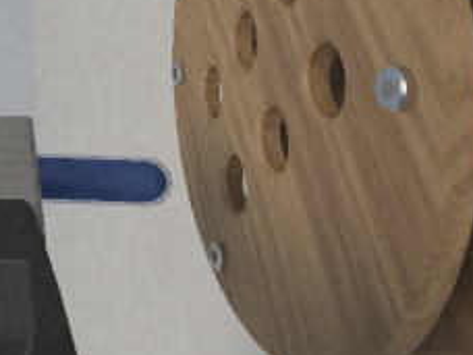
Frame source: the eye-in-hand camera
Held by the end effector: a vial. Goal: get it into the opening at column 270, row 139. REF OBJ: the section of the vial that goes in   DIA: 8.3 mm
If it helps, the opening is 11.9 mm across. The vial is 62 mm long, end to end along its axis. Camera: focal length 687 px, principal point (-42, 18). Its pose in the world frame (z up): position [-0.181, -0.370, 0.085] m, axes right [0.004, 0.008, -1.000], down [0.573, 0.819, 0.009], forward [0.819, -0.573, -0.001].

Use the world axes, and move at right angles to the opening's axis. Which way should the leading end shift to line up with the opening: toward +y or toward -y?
-y
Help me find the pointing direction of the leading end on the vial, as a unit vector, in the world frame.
[-0.02, 0.05, -1.00]
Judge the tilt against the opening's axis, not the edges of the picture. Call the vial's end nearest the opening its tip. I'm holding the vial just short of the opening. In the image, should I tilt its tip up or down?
Up
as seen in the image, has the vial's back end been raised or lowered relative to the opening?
it's been raised.
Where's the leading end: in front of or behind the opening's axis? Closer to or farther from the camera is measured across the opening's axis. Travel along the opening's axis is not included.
In front
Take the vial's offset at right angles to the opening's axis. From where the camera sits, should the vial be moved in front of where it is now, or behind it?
behind
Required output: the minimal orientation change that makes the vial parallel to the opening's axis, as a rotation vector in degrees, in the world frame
[-3, -1, 0]
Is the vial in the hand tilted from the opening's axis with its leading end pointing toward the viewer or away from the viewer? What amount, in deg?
2° toward
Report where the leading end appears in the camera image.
(170, 182)
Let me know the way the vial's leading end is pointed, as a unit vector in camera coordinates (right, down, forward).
[1.00, 0.03, -0.04]
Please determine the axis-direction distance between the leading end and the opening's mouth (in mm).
20.6
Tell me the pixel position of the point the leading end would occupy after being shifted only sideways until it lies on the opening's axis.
(158, 140)
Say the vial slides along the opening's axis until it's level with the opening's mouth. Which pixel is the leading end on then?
(289, 181)
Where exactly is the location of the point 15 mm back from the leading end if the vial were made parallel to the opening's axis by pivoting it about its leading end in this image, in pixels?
(84, 183)
